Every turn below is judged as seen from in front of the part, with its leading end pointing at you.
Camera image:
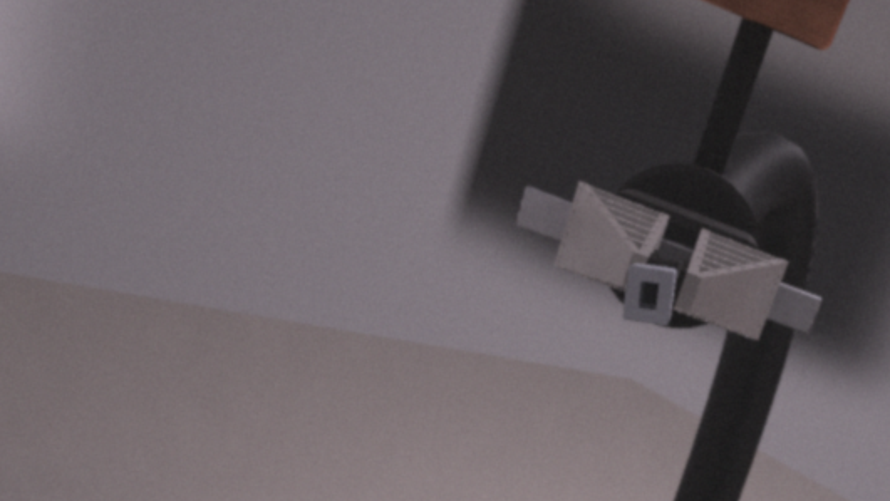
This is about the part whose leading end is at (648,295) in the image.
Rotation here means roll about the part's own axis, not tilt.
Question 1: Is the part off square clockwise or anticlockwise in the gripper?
Anticlockwise
